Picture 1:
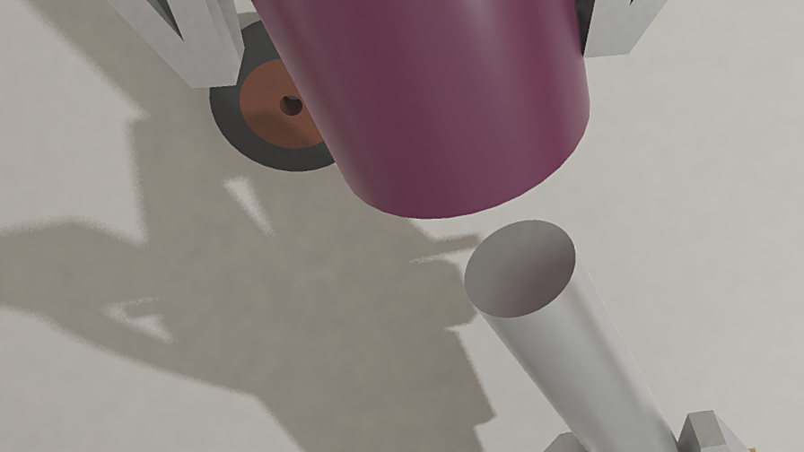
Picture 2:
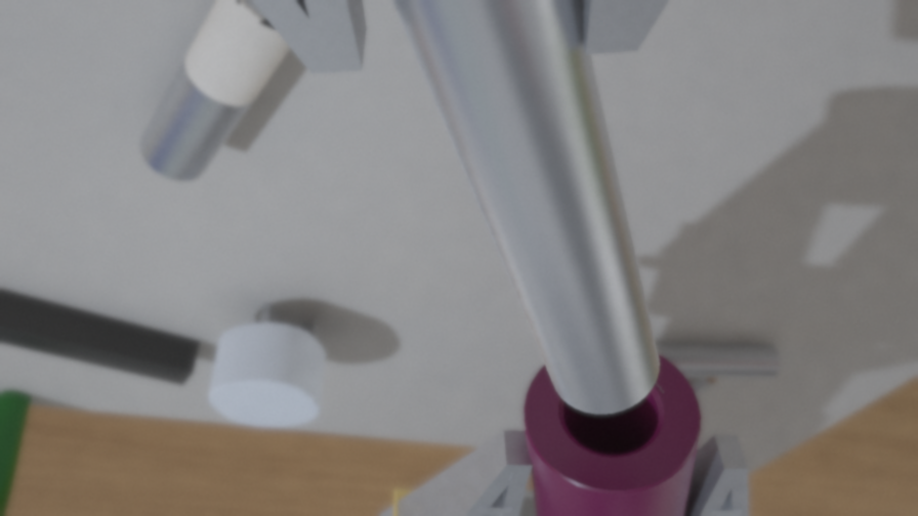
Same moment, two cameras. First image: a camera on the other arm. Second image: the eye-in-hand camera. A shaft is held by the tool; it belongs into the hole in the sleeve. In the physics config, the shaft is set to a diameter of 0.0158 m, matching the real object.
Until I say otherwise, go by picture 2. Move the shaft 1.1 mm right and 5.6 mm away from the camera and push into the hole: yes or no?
No. Swing the shaft's tail end 10° right, pivoting on its leading end. Then make that move, and push it straight in.
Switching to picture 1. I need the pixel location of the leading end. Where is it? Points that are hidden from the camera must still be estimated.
(517, 266)
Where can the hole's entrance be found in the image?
(459, 125)
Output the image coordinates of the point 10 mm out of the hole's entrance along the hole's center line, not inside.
(478, 184)
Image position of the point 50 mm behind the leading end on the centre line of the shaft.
(615, 417)
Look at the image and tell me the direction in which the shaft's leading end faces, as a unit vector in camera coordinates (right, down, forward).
[-0.47, -0.59, -0.65]
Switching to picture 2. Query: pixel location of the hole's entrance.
(610, 409)
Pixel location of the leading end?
(604, 366)
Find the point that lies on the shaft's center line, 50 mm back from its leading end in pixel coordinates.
(517, 96)
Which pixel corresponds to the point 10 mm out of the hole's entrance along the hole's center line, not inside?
(611, 377)
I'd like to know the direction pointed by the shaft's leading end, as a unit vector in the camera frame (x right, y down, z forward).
[0.31, 0.64, 0.71]
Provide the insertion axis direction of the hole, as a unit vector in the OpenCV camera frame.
[0.13, 0.66, 0.74]
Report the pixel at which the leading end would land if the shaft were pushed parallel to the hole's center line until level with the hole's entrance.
(602, 438)
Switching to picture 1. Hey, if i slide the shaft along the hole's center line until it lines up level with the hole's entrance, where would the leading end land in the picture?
(482, 149)
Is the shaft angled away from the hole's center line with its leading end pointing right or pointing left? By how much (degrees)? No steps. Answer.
Left, 10°
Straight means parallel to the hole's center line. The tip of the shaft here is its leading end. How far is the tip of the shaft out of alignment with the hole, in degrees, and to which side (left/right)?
10 degrees, left
